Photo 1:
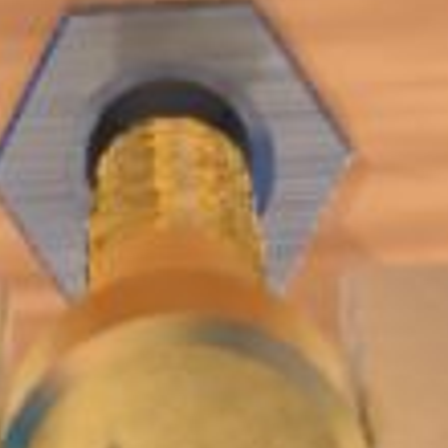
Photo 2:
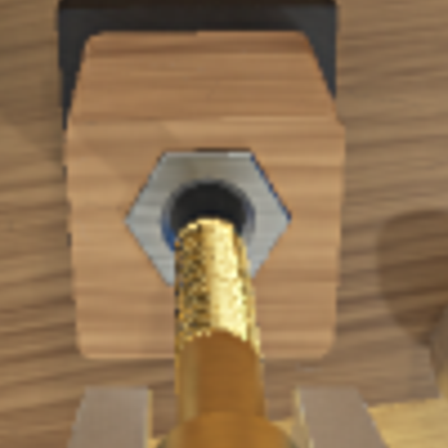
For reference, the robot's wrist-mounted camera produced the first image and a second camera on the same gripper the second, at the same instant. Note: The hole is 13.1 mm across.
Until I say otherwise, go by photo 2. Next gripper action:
It's lined up and straight, so push it straight in.
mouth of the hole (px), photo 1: [169, 166]
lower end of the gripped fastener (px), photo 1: [171, 194]
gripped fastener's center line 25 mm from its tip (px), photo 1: [174, 278]
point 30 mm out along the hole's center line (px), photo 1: [173, 259]
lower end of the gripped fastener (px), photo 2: [209, 250]
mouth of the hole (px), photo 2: [208, 222]
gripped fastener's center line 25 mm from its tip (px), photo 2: [215, 327]
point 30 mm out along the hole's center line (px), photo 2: [214, 306]
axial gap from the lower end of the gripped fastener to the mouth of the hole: 10.7 mm
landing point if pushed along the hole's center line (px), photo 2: [207, 223]
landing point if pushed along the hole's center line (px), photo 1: [169, 164]
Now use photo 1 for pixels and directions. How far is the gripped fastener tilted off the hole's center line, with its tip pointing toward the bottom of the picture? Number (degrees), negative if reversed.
0
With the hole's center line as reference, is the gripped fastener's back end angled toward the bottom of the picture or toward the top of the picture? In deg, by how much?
0°
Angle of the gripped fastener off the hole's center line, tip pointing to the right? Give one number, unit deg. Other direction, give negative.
0
